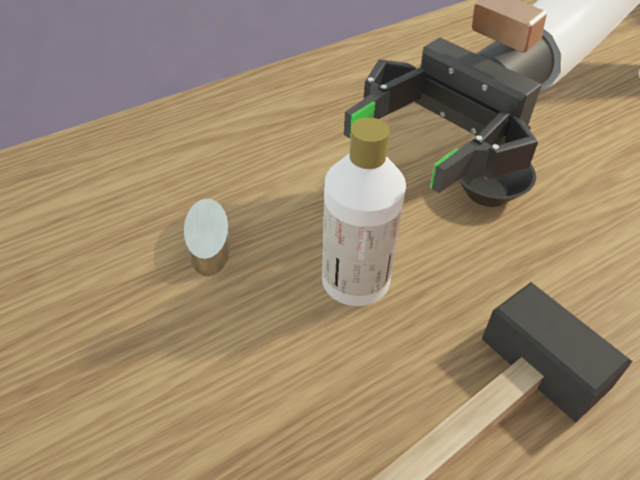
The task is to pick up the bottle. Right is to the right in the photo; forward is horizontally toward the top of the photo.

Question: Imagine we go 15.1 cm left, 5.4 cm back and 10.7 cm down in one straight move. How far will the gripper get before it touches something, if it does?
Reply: About 3.0 cm
